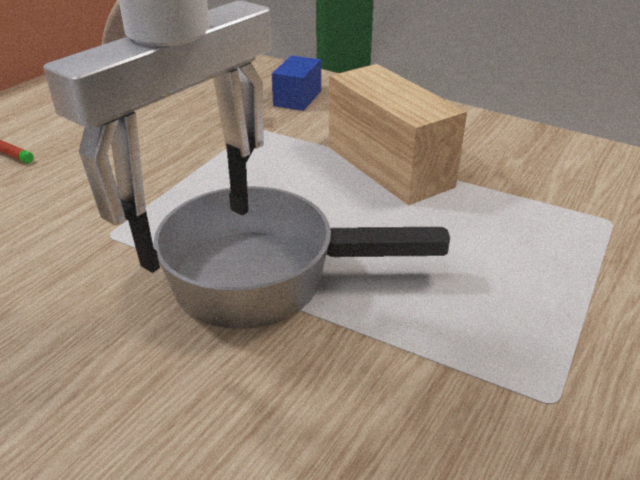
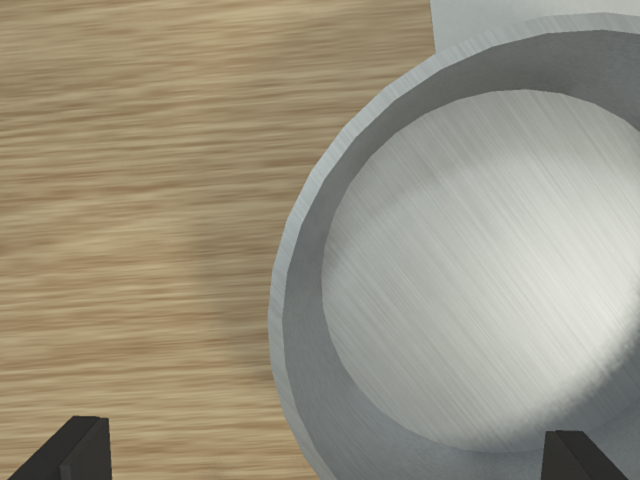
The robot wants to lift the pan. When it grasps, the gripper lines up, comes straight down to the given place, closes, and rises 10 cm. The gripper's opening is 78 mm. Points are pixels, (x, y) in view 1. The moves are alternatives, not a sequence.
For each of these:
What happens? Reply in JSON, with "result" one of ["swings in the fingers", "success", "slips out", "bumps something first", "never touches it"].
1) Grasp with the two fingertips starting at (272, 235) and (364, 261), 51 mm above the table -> {"result": "never touches it"}
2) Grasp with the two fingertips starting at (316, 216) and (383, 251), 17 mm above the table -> {"result": "bumps something first"}
